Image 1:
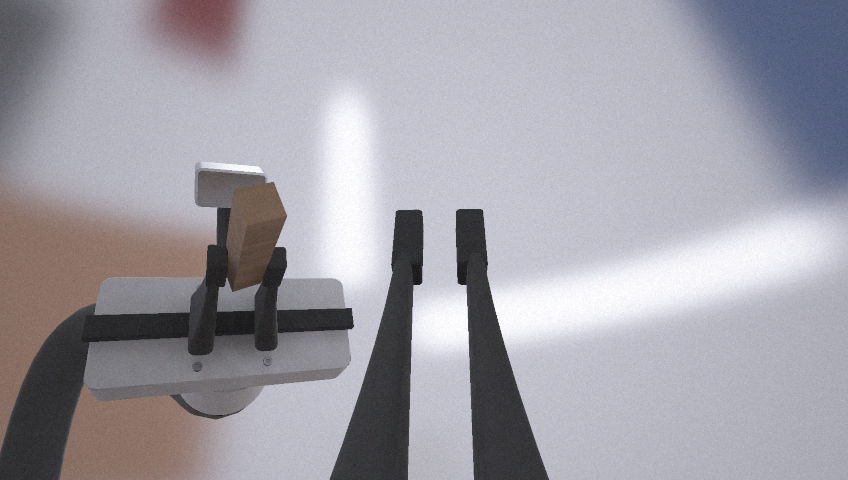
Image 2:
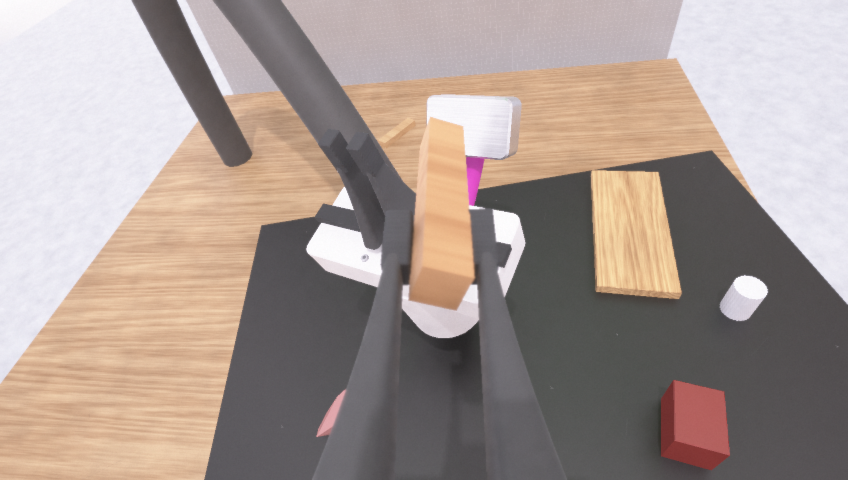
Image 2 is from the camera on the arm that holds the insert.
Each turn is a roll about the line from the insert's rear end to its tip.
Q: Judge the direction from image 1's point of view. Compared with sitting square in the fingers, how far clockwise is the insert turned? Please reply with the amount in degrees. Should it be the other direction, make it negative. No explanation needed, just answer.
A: -19
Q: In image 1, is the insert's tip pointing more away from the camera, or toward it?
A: Toward
